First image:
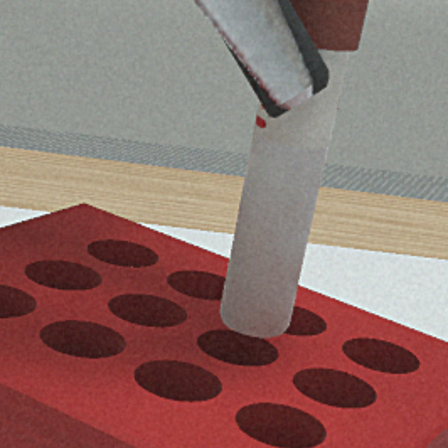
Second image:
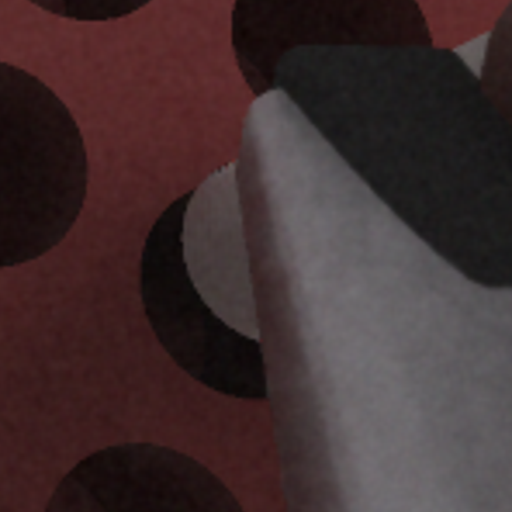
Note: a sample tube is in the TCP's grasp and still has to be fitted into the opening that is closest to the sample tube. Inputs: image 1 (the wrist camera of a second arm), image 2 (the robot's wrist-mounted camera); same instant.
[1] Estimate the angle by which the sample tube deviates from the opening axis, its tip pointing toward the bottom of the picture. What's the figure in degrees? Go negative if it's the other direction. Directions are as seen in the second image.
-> 0.0
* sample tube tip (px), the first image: (253, 323)
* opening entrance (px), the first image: (237, 347)
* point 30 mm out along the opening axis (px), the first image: (280, 133)
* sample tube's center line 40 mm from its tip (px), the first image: (314, 22)
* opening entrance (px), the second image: (245, 289)
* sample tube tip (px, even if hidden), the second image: (267, 252)
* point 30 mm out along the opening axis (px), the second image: (497, 203)
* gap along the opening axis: 4.0 mm
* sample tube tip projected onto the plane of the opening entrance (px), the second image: (241, 261)
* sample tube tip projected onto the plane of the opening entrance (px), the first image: (248, 349)
